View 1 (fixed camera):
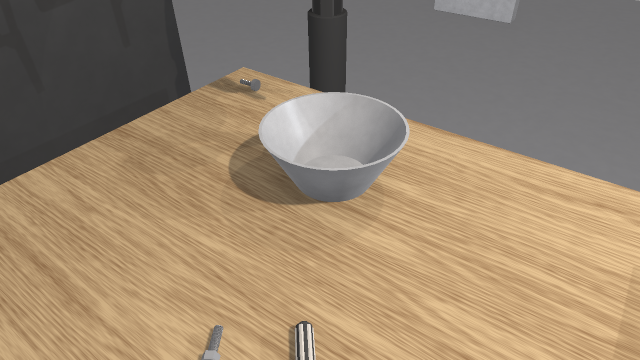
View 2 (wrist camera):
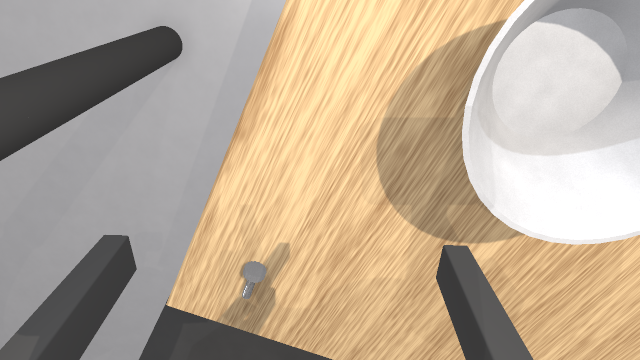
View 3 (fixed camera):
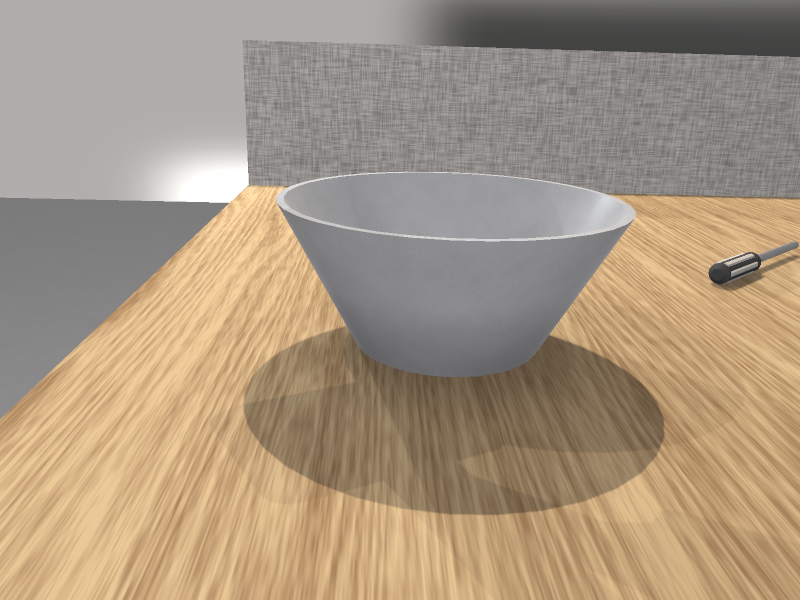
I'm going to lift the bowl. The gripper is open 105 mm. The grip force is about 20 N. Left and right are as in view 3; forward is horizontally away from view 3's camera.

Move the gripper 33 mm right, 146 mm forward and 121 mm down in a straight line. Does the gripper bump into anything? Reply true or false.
true
